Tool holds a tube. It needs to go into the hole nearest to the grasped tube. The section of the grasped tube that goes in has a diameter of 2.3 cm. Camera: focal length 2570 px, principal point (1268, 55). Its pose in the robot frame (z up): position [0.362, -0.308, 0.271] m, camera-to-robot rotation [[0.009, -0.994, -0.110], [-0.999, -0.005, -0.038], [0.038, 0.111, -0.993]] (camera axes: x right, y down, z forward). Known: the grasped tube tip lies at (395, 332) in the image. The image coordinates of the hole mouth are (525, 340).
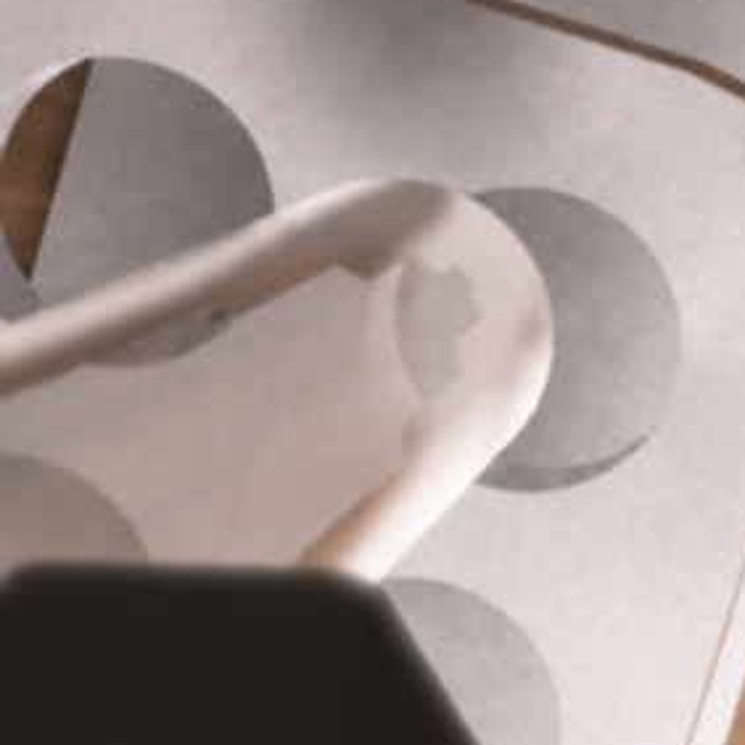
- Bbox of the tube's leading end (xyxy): [251, 193, 538, 470]
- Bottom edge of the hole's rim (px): (530, 492)
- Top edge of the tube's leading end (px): (392, 192)
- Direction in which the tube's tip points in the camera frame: [-0.09, -0.06, 0.99]
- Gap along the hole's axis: 17.8 mm
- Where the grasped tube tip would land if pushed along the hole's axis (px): (462, 284)
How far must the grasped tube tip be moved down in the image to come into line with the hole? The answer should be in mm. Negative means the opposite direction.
4.7
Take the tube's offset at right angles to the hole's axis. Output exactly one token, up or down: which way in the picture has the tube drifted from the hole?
up
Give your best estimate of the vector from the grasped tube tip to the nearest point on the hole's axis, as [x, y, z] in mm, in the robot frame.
[-4.6, -4.9, 0.0]
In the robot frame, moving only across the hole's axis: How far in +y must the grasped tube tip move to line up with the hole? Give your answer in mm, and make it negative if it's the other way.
-4.9
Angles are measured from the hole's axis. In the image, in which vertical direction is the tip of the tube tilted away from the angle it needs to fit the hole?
Down
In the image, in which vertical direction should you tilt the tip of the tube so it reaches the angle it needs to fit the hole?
Up
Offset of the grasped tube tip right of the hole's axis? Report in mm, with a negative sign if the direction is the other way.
-4.9
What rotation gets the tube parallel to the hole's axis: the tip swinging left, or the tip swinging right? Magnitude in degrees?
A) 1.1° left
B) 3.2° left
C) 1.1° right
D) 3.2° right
D
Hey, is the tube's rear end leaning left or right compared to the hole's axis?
Right
